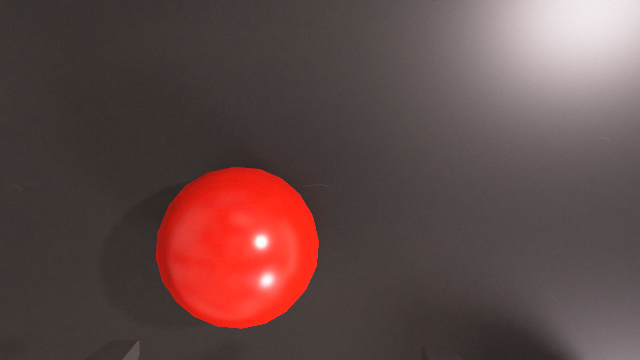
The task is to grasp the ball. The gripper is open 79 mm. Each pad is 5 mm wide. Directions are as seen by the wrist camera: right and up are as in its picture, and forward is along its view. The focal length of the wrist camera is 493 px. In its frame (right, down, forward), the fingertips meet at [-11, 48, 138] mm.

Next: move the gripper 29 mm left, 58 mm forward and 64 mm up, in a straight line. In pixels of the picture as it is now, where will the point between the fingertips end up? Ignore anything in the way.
[220, 139]

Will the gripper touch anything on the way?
No

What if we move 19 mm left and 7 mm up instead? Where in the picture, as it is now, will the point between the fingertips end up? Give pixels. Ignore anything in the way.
[211, 324]

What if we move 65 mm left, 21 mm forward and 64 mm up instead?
[83, 130]

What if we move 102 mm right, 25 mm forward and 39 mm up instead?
[594, 207]

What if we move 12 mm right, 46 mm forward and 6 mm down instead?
[323, 322]

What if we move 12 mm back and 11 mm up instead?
[276, 323]

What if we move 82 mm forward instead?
[295, 286]

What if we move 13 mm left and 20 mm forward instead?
[245, 329]
